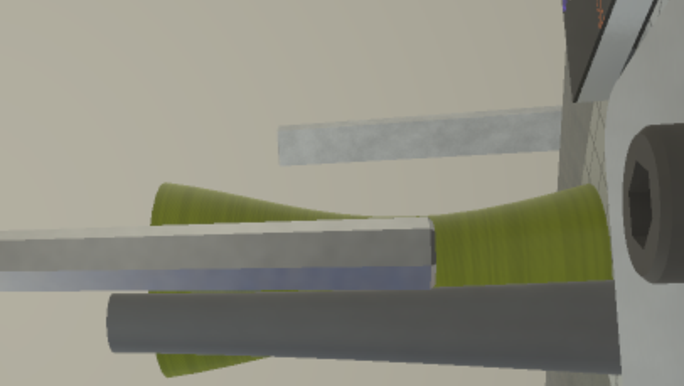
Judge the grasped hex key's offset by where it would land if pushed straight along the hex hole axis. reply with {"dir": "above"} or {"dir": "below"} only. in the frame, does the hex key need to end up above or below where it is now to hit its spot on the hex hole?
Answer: {"dir": "above"}
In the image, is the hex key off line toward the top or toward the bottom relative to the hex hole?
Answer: Toward the bottom
